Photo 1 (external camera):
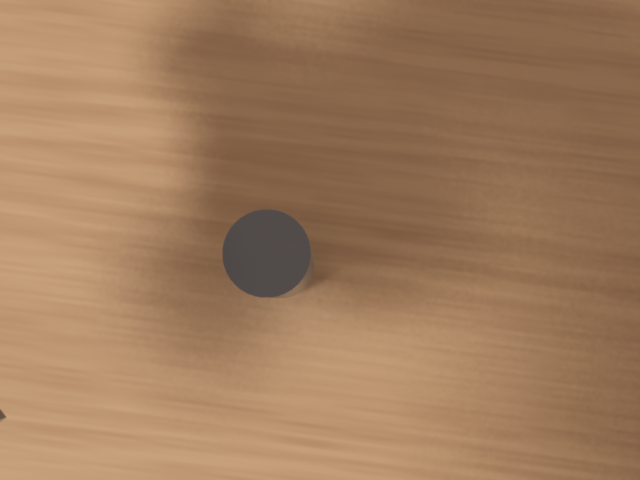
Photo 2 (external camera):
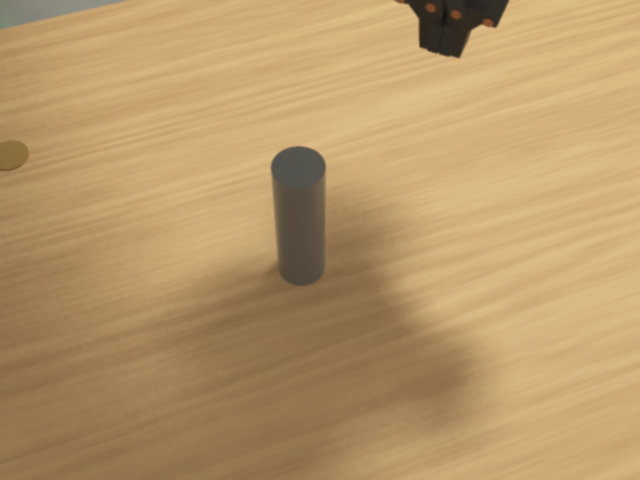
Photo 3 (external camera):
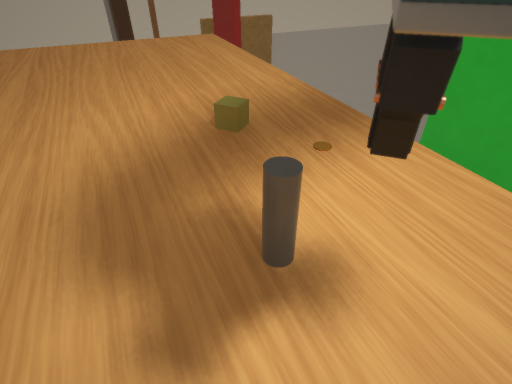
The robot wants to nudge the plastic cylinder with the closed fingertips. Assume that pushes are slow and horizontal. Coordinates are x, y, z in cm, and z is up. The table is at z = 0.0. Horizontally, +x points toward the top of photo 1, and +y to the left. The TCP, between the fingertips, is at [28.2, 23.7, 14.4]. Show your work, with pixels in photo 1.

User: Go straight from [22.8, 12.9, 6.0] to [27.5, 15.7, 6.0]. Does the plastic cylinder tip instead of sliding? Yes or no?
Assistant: Center of mass: [275, 261]
Path: [353, 396] to [278, 267]
The push is 6.0 cm up, and the edge of the base is 1.4 cm past the center of mass.
Tipping takes table friction over about 0.2, and most tables have more.
Answer: Yes
